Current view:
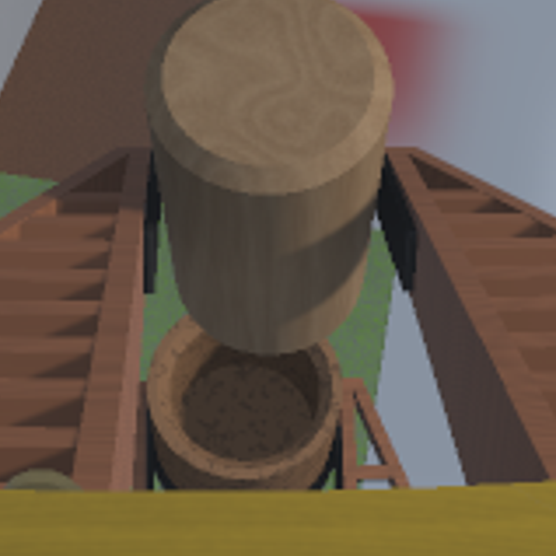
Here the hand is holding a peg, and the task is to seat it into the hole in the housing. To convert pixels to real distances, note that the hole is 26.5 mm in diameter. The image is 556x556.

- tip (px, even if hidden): [269, 271]
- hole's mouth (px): [245, 385]
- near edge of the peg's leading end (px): [265, 345]
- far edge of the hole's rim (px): [249, 316]
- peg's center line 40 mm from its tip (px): [268, 117]
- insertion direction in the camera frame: [0.00, 0.55, 0.84]
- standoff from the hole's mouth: 53 mm
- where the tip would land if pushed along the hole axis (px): [259, 405]
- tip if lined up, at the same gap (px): [250, 247]
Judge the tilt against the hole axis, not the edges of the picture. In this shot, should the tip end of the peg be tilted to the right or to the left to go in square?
It should be tilted to the left.
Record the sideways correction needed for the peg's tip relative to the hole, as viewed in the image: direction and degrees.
Left, 2°
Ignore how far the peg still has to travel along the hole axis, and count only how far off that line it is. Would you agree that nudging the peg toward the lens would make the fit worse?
Yes
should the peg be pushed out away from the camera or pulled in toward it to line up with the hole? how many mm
pushed out away from the camera, 4 mm
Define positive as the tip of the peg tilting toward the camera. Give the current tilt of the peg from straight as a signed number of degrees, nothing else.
-2
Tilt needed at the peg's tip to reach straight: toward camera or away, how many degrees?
Toward, 2°
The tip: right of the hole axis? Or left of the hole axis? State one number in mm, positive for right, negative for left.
3
